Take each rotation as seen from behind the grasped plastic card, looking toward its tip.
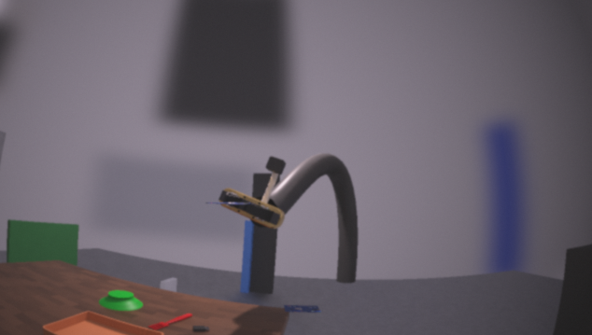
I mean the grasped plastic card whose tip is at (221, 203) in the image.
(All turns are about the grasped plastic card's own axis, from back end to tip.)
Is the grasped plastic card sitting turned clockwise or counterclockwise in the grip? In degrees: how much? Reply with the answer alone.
clockwise, 20.3°
